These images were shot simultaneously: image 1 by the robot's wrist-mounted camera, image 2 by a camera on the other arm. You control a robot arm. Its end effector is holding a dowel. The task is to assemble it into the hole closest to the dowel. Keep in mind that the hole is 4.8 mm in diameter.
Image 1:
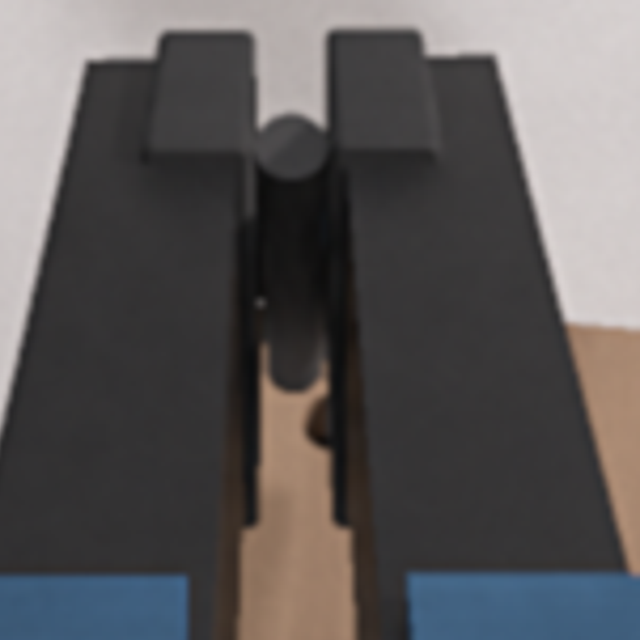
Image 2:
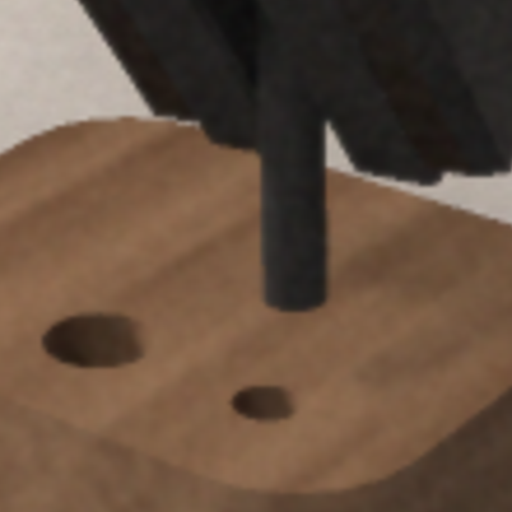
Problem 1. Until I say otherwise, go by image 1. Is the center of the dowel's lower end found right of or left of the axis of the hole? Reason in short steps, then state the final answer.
Lower end at [293, 367], hole at [332, 422]
Gap along the axis ≈ 9.4 mm
Pushed straight in, it lands at [299, 411]
Its miss has a component of 31.7 px left
Scale that way ≈ 12.81 px/mm
Offset = 31.7 / 12.81 = 2.5 mm
So: left

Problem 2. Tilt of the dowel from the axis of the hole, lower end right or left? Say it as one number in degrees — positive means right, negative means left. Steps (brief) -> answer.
Lower end at [293, 367]
30 mm back along its center line: [291, 189]
If it were straight, that would be at [272, 187]
The difference has a component of 18.6 px right
At about 16.28 px/mm, that's 18.6 / 16.28 = 1.1 mm
Its top leans asin(1.1 / 30) = 2° that way, so its lower end points left
So: -2

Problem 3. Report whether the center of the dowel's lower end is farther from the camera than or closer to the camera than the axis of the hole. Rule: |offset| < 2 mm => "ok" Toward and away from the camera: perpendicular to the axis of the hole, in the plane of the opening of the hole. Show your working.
Image 1: lower end at [293, 367], hole at [332, 422]
Image 2: lower end at [295, 297], hole at [266, 403]
Let g be the gap along the axis, d the offset away from image 1's camera, and s the offset to the right in image 1
s ≈ -2.5 mm
In image 1 it looks 4.2 mm out along the axis: 0.34 g + 0.94 d + 0.02 s = 4.2
In image 2 it looks 7.0 mm out along the axis: 0.86 g - 0.46 d + 0.2 s = 7.0
Solving: g = 9.3 mm, d = 1.1 mm
So: ok
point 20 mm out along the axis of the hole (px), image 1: [324, 322]
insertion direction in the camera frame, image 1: [0.07, 0.50, 0.86]
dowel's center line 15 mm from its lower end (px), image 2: [291, 88]
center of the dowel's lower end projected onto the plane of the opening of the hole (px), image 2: [292, 418]
